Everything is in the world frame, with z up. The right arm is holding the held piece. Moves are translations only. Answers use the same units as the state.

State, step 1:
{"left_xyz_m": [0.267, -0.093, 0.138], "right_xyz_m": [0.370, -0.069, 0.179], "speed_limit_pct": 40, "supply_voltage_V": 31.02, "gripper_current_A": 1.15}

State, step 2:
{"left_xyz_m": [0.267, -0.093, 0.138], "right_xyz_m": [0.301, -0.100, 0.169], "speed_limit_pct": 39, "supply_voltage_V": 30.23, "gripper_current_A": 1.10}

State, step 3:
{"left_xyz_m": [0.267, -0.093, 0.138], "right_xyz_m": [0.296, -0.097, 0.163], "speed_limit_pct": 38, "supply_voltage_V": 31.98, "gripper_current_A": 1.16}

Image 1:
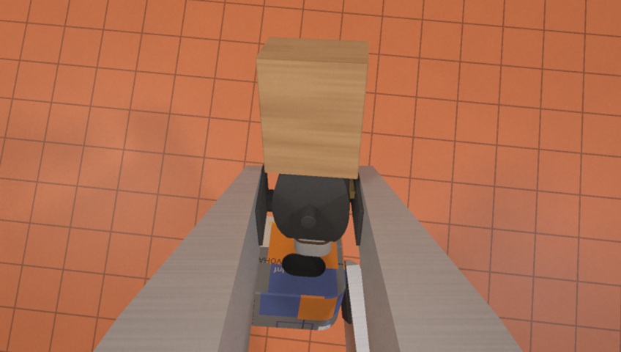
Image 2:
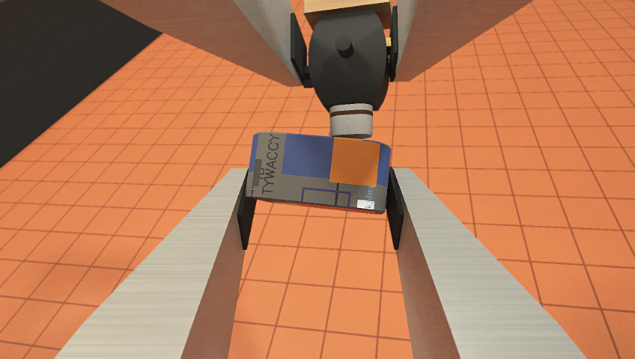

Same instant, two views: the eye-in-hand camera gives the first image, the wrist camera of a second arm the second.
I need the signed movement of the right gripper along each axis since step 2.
[-0.005, 0.003, -0.006]
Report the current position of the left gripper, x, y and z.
[0.267, -0.093, 0.138]
